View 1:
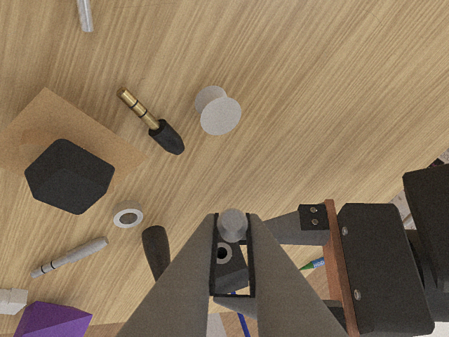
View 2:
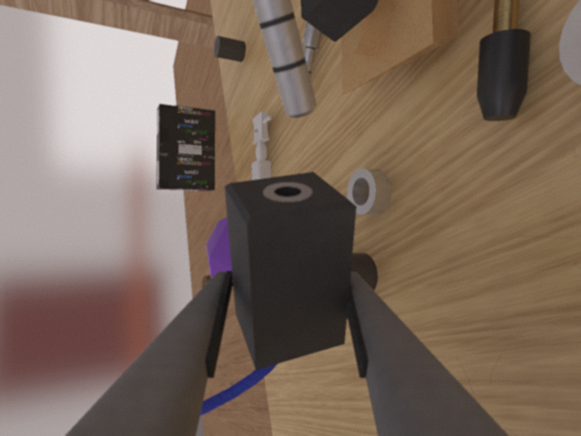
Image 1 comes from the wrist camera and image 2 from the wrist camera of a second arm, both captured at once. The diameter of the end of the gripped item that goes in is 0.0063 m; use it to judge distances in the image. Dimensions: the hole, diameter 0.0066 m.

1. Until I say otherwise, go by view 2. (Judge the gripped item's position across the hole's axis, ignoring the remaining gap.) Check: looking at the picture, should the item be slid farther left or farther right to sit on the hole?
Farther left
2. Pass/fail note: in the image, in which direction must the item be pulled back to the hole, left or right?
Left
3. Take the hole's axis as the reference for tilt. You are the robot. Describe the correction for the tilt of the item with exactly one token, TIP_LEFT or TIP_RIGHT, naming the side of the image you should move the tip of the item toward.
TIP_LEFT
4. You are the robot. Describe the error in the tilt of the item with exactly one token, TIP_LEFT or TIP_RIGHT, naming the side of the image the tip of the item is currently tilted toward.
TIP_RIGHT
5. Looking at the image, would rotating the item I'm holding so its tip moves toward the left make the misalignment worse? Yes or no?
No
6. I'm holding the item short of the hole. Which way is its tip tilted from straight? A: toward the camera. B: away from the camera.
B
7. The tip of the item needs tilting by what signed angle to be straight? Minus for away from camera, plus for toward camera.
+4°
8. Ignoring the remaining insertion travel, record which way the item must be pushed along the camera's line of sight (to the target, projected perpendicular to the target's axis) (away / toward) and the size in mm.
Away, 6.4 mm
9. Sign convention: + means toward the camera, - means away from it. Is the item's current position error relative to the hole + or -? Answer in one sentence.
The error is +.
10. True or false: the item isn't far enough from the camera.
True
